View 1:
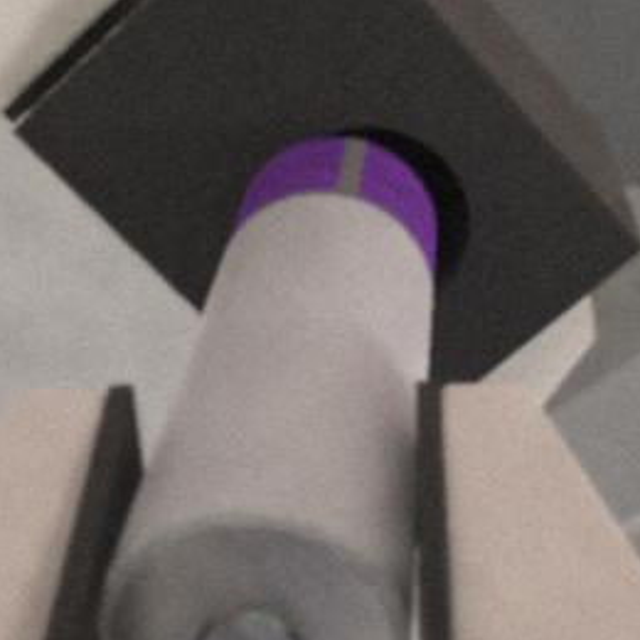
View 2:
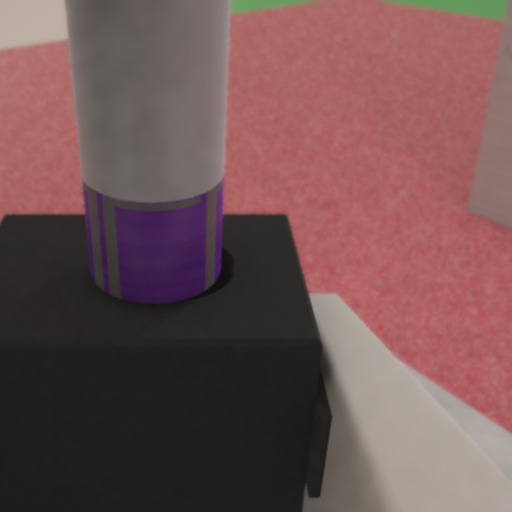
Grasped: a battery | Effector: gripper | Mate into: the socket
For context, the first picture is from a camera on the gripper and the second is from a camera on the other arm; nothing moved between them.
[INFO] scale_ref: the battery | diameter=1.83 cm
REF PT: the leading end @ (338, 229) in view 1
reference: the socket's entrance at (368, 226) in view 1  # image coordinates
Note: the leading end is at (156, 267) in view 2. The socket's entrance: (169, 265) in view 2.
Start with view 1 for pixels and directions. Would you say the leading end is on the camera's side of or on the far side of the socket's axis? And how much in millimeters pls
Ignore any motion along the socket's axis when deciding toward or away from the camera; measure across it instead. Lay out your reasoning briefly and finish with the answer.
View 1: leading end at (338, 229), socket at (368, 226)
View 2: leading end at (156, 267), socket at (169, 265)
Let g be the gap along the axis, d the offset away from view 1's camera, and s the offset to the right in view 1
s ≈ -2.7 mm
In view 1 it looks 0.6 mm out along the axis: 0.33 g + 0.94 d + 0.03 s = 0.6
In view 2 it looks -0.2 mm out along the axis: 0.86 g - 0.4 d + 0.31 s = -0.2
Solving: g = 0.9 mm, d = 0.4 mm
Answer: far side, 0.4 mm
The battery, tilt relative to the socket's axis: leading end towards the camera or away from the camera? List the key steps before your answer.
Leading end at (338, 229)
50 mm back along its center line: (280, 511)
If it were straight, that would be at (299, 483)
The difference has a component of 30.0 px away from the camera
At about 13.35 px/mm, that's 30.0 / 13.35 = 2.2 mm
Its back end leans asin(2.2 / 50) = 3° that way, so its leading end points towards the camera
Answer: towards
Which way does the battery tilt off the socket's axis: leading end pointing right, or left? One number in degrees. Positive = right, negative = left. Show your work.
Leading end at (338, 229)
50 mm back along its center line: (280, 511)
If it were straight, that would be at (299, 483)
The difference has a component of 15.9 px left
At about 15.28 px/mm, that's 15.9 / 15.28 = 1.0 mm
Its back end leans asin(1.0 / 50) = 1° that way, so its leading end points right
Answer: 1
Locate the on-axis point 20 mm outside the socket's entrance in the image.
(360, 306)
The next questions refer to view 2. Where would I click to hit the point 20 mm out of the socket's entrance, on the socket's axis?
(166, 131)
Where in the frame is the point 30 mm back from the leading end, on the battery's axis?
(149, 50)
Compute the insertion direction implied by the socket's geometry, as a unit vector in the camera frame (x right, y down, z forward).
[-0.01, 0.85, 0.53]
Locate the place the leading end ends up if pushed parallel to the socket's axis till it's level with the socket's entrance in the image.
(156, 273)
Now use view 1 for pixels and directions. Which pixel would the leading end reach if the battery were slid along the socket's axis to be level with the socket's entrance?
(338, 226)
